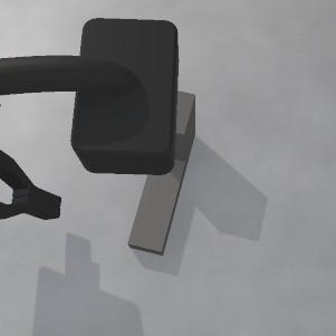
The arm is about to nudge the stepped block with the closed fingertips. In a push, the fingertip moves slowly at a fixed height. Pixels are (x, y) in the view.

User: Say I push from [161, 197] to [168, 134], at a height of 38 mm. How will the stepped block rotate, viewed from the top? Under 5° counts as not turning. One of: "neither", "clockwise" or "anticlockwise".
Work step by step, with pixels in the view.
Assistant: In the view, it goes mostly up.
The center of mass is at [167, 158]. Projected to the push's height, it's at [166, 150].
The push's line passes through the center of mass.
Pushing up, through the center of mass, slides it with almost no turn.
Answer: neither
